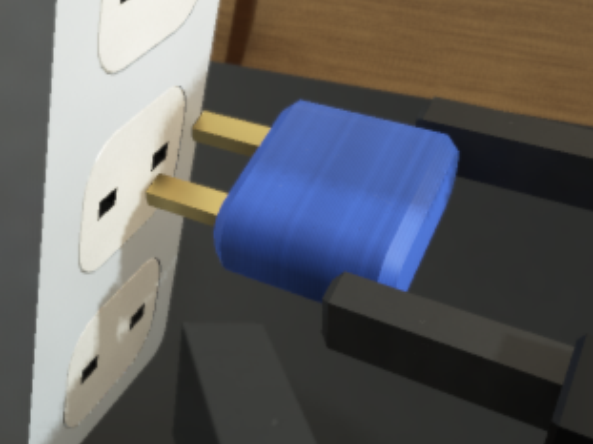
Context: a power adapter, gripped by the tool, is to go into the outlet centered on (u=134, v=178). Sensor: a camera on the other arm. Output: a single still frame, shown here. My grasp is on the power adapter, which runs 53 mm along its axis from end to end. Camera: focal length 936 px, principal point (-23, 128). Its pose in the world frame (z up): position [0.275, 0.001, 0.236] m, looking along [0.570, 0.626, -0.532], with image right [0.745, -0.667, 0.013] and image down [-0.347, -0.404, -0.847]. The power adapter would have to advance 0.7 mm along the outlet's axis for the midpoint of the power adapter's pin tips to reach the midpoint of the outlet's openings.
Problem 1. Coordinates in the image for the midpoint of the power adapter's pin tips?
(174, 155)
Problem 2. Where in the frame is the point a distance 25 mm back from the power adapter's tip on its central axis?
(283, 187)
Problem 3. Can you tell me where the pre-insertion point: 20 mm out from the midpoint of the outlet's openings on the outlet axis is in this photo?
(222, 215)
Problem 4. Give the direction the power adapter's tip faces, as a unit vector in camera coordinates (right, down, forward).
[-0.79, -0.25, 0.56]
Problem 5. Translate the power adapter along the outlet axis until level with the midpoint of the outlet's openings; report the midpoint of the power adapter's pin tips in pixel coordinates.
(172, 154)
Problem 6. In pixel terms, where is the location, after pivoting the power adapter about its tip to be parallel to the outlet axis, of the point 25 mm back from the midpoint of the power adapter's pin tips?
(281, 197)
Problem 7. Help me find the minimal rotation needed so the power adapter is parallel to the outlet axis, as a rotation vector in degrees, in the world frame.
[6, 1, 0]
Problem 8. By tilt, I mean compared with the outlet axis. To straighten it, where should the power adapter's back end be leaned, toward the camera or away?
It should be leaned away from the camera.
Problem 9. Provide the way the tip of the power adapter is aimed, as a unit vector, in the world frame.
[-0.18, 0.98, -0.10]
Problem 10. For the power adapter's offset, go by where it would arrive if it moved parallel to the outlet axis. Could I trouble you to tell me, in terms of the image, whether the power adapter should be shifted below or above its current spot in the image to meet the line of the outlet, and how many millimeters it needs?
Below, 8 mm
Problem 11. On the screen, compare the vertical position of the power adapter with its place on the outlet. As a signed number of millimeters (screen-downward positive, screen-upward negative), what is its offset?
-8 mm
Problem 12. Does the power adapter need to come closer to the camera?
Yes.
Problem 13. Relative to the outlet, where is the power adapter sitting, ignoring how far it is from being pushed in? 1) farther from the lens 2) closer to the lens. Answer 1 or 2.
1
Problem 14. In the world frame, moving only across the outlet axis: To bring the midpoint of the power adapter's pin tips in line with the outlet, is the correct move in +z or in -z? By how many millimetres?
+z, 3 mm
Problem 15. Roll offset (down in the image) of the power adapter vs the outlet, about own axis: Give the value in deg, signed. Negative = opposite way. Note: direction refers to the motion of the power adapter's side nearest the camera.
15
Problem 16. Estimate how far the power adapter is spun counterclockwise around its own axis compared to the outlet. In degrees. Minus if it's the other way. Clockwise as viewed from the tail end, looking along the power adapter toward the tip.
15
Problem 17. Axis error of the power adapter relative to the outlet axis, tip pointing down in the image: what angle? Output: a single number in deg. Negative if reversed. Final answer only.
5
